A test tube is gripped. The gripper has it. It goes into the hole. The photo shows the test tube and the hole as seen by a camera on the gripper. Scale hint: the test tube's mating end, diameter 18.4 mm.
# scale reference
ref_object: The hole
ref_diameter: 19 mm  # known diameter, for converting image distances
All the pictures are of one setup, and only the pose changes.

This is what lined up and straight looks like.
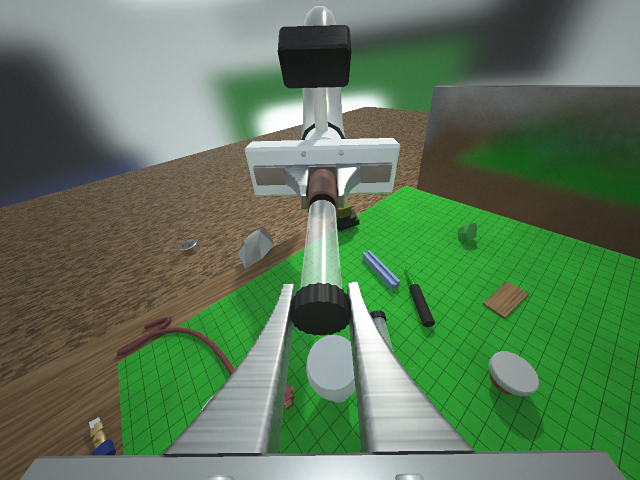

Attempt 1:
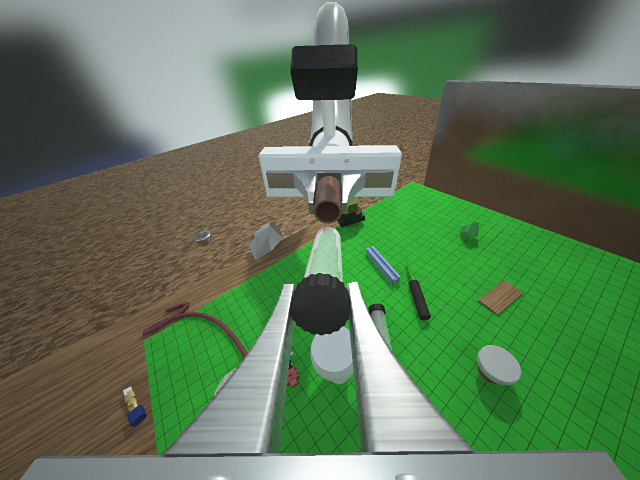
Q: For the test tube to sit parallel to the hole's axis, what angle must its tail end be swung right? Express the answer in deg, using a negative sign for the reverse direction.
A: +1

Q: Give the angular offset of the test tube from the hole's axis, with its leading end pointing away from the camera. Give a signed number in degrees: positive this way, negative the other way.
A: +20

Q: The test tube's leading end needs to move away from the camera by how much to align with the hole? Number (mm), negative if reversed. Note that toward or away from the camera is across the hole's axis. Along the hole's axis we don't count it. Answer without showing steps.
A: -6.4
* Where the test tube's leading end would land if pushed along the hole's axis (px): (328, 218)

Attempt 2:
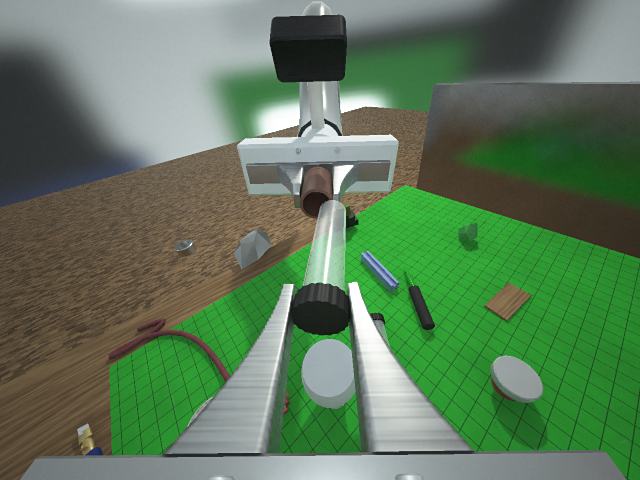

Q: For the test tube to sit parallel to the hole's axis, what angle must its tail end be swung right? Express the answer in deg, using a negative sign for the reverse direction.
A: +5

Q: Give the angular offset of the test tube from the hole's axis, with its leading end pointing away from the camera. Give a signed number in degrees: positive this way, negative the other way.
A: 0

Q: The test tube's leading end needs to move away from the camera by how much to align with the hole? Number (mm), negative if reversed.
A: -4.3
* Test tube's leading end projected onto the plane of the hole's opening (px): (332, 210)
